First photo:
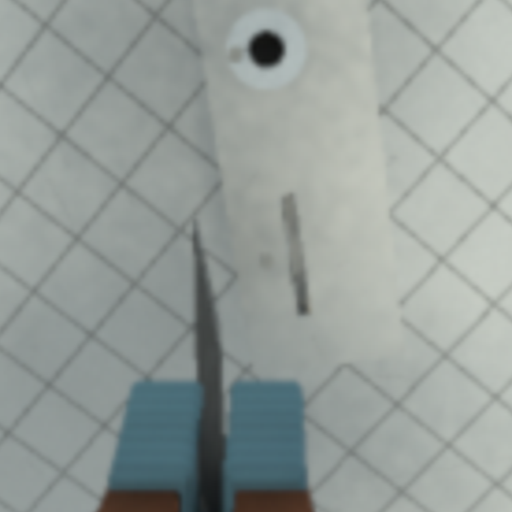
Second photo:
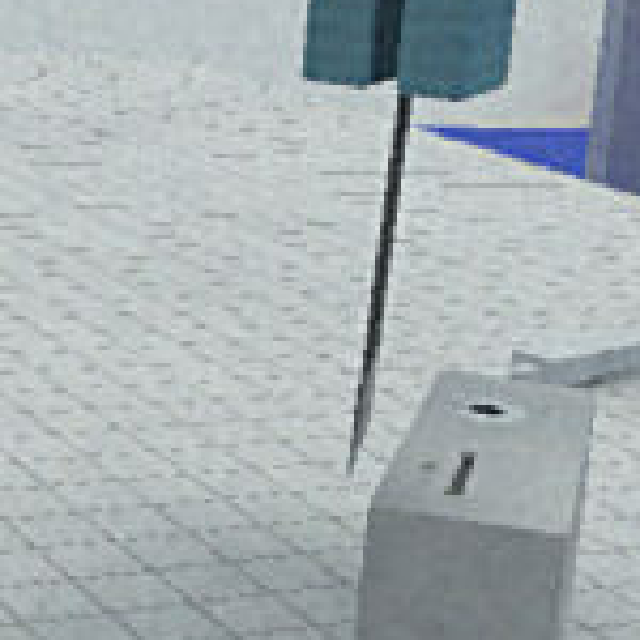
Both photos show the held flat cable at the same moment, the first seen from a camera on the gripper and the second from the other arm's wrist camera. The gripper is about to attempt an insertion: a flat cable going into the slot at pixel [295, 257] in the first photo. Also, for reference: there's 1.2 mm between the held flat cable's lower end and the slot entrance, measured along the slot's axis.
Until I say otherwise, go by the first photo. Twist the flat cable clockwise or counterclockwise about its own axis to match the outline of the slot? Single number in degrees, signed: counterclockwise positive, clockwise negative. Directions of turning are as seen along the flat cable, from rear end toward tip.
-2
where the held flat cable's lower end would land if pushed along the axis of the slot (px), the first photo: [207, 269]
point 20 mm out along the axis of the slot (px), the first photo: [298, 309]

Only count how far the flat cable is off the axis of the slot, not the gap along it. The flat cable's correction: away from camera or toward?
Toward the camera.
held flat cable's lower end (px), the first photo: [207, 272]
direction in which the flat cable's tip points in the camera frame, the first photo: [-0.06, -0.51, 0.86]
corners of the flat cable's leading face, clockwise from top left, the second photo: [366, 419], [370, 420], [351, 475], [346, 474]

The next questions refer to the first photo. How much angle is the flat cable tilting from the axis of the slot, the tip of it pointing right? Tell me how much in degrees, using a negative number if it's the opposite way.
-4

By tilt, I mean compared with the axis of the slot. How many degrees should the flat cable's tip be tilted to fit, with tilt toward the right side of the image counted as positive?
4°
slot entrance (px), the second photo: [462, 472]
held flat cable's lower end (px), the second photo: [358, 446]
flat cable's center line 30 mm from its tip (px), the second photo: [393, 189]

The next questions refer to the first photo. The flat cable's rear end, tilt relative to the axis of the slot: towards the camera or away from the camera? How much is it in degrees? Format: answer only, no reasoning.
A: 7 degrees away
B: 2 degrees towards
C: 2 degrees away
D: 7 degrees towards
A

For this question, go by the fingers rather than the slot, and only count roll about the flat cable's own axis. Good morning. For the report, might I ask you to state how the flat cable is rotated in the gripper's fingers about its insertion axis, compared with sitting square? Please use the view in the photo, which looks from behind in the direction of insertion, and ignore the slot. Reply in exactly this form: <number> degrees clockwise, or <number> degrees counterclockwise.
10 degrees counterclockwise

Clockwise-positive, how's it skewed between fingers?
-10°
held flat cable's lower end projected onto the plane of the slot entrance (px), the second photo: [357, 456]

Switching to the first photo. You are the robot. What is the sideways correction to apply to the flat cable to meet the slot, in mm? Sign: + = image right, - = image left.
+11 mm

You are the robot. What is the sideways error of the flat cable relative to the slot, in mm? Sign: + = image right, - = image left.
-11 mm
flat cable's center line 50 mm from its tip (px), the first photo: [214, 496]
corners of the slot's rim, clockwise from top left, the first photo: [281, 197], [292, 195], [309, 314], [298, 316]

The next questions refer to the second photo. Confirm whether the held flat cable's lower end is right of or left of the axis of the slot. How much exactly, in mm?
left, 12 mm

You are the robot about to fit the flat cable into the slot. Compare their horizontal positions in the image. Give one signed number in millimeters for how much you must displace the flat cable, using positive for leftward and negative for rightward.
-12 mm

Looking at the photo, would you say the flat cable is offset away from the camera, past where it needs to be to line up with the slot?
Yes
